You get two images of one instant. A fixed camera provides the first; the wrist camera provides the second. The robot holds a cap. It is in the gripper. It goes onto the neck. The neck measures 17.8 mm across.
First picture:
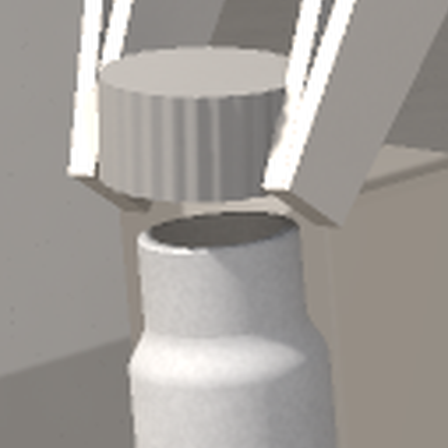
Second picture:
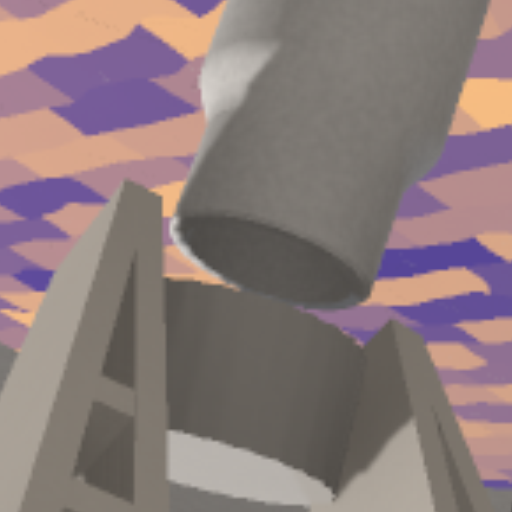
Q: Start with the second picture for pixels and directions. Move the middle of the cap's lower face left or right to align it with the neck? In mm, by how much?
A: 1.1 mm right

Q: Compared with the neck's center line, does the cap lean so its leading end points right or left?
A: left

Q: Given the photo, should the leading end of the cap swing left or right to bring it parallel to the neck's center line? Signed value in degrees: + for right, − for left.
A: +4.8
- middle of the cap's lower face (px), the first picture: (203, 174)
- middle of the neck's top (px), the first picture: (218, 230)
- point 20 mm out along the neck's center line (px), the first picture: (202, 51)
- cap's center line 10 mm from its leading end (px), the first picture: (202, 85)
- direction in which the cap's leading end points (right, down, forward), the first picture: [-0.01, 0.97, 0.24]
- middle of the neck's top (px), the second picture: (268, 264)
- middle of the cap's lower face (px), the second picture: (232, 328)
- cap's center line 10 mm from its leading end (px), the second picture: (202, 445)
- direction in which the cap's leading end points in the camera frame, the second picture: [0.24, -0.93, 0.28]
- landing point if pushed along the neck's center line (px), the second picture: (256, 260)
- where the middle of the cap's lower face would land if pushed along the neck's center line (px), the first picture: (208, 230)
